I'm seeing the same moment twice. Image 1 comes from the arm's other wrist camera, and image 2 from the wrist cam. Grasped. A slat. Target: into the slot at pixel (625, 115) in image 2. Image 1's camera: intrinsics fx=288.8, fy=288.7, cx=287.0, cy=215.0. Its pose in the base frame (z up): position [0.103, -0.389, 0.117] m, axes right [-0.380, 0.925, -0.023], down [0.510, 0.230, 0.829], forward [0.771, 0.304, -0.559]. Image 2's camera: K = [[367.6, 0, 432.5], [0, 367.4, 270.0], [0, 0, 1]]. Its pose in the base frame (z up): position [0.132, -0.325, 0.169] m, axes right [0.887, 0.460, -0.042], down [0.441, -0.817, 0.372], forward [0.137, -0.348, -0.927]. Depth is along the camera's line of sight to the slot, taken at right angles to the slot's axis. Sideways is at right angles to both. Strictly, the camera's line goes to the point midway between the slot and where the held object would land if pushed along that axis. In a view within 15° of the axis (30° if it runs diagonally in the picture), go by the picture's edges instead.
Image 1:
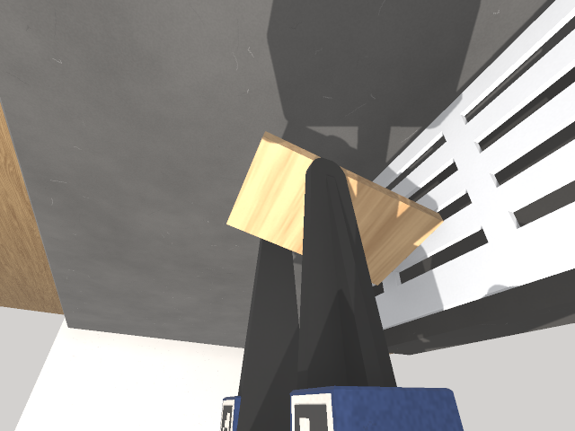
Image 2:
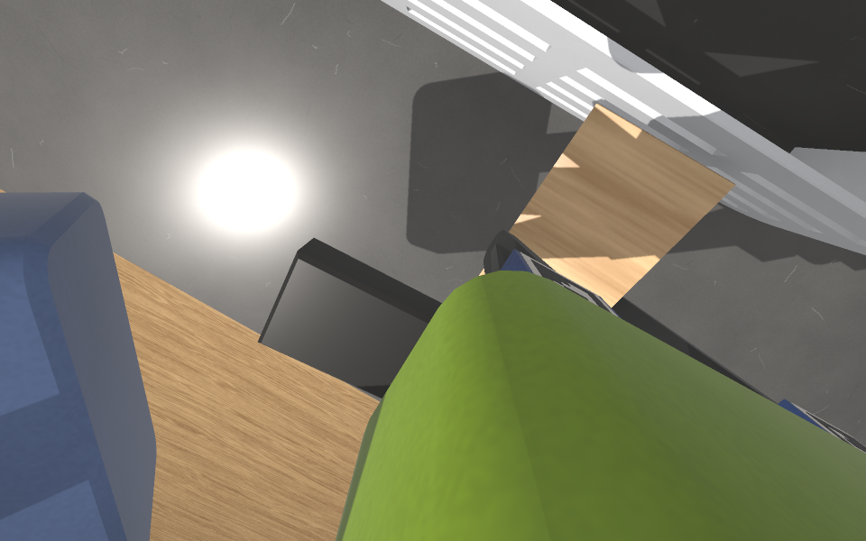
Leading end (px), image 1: (406, 252)
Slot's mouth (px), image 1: (423, 224)
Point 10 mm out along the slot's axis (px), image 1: (404, 219)
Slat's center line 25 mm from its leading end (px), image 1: (355, 230)
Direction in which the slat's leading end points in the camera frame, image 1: [0.91, 0.39, 0.17]
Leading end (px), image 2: (663, 141)
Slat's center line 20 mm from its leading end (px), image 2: (613, 202)
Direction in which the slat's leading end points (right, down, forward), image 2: [0.43, -0.73, -0.53]
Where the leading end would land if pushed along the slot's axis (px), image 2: (669, 133)
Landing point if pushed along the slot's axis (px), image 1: (411, 253)
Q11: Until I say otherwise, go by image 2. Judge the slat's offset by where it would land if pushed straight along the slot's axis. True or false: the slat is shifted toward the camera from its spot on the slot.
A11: True
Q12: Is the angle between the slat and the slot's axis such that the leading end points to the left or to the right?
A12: Right
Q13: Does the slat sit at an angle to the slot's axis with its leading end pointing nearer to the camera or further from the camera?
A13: Nearer
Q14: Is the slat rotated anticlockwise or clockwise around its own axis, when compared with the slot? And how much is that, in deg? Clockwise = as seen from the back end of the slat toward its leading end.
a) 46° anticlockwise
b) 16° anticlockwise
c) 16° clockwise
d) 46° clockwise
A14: b
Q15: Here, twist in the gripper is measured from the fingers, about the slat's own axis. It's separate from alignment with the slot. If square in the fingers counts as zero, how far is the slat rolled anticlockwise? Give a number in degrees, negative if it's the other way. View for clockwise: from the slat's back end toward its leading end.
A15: 16
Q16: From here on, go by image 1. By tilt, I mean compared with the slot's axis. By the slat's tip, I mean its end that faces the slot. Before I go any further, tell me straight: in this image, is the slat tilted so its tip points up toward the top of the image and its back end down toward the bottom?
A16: No
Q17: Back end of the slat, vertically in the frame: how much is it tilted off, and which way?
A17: 9°, up
